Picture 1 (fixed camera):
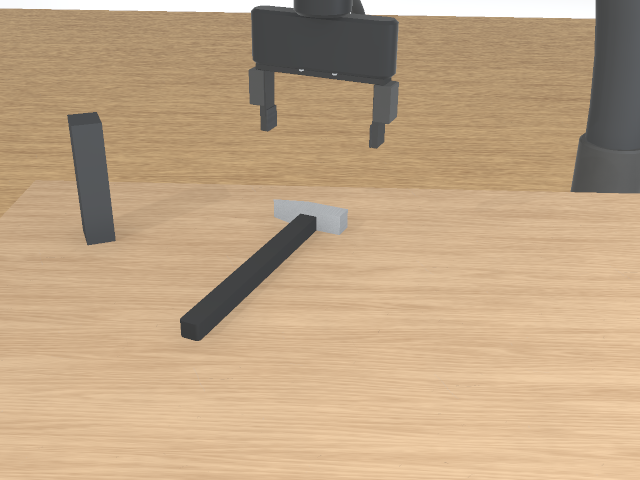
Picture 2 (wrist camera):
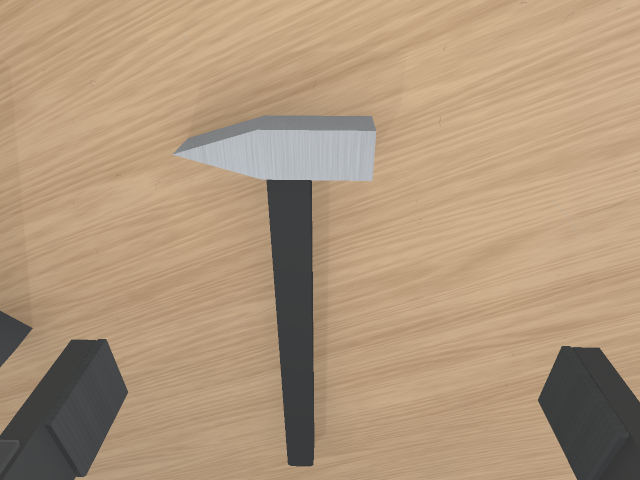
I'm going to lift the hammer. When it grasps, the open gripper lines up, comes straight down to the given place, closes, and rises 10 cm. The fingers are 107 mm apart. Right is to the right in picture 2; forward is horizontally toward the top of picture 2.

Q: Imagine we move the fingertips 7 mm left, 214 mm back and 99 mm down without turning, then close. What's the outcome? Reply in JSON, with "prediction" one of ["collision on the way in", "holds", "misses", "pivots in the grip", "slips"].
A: {"prediction": "pivots in the grip"}

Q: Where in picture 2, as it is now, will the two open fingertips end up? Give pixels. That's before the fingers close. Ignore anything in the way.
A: (247, 453) and (390, 456)

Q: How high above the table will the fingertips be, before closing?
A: 10 mm

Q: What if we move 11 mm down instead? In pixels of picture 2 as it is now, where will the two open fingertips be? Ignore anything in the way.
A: (137, 333) and (528, 339)
